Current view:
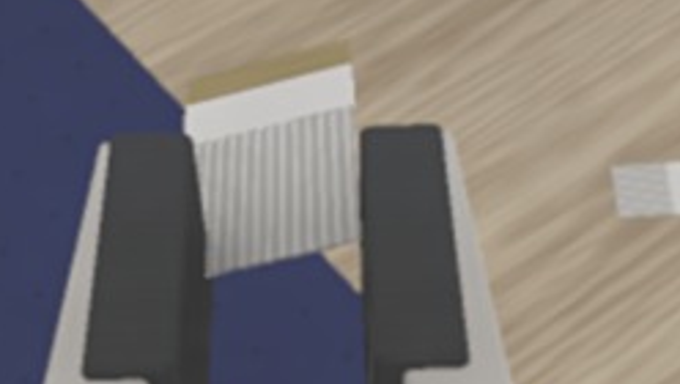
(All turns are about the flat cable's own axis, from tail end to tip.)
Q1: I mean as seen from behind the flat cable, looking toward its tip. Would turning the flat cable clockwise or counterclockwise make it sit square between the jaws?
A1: Clockwise
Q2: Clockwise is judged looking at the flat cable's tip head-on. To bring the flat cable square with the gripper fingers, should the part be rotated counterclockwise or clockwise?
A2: Counterclockwise
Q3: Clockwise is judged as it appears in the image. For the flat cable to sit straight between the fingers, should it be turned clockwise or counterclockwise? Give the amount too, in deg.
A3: Clockwise, 16.5°
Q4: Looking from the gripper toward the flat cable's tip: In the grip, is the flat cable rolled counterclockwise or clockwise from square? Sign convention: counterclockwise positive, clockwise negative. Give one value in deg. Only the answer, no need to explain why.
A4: 16.5
